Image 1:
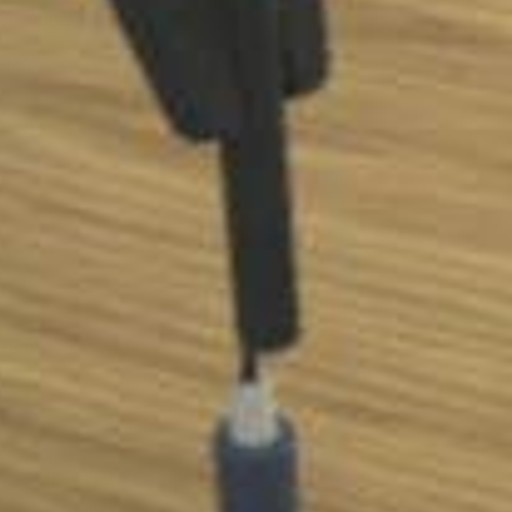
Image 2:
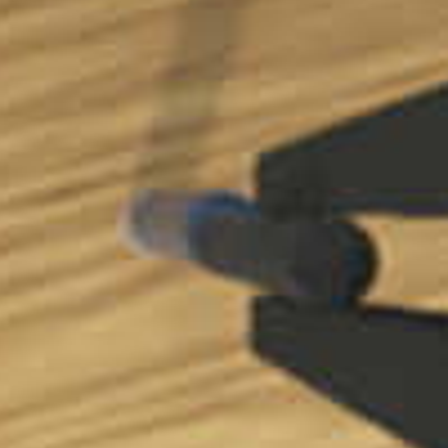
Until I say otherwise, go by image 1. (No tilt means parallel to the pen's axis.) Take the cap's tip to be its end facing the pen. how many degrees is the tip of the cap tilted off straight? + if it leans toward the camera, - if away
+2°
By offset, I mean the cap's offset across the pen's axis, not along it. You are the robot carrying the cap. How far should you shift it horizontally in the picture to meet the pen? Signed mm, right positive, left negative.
-3.0 mm
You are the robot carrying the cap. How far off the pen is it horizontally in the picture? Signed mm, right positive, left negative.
+3.0 mm
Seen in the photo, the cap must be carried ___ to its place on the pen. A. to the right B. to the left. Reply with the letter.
B
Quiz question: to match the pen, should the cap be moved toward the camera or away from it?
Away from it
